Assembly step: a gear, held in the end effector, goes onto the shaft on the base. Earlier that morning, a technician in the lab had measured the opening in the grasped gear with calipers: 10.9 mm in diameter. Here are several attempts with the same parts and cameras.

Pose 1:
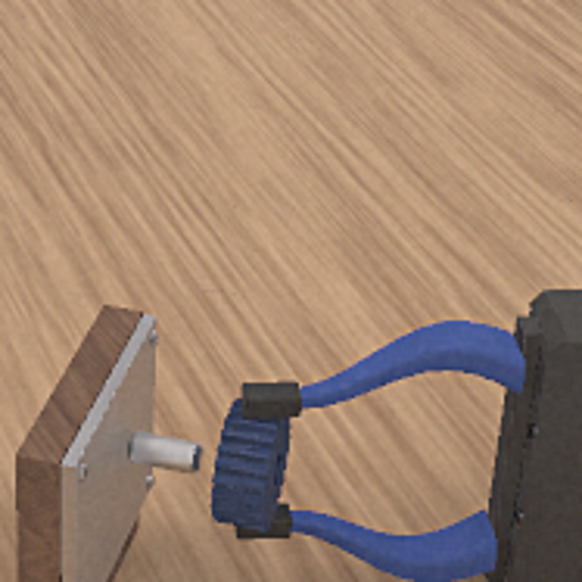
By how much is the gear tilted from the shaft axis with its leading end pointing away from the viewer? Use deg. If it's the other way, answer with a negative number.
0
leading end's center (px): (226, 459)
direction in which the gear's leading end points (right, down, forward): [-0.96, -0.16, 0.25]

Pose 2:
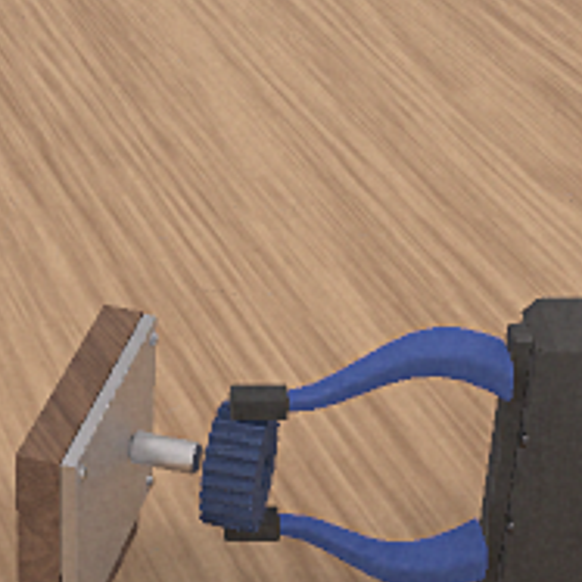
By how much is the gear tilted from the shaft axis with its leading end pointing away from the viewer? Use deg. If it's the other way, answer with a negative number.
0
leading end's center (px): (214, 461)
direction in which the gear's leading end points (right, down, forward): [-0.96, -0.16, 0.24]

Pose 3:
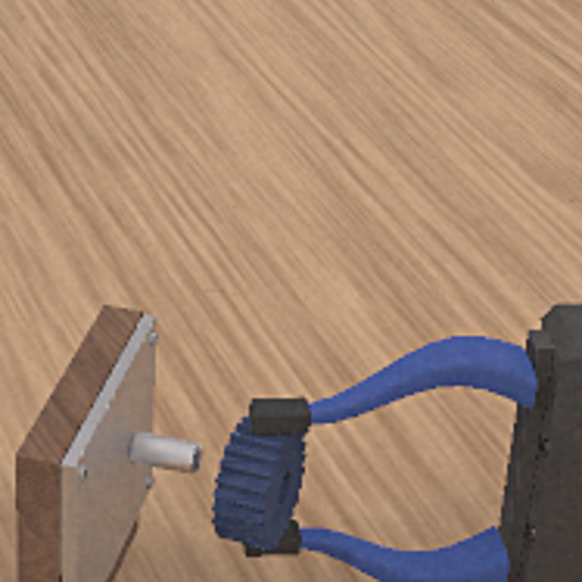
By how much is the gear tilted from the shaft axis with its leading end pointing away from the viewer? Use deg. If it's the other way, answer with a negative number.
7
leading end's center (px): (235, 476)
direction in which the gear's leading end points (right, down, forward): [-0.91, -0.20, 0.36]
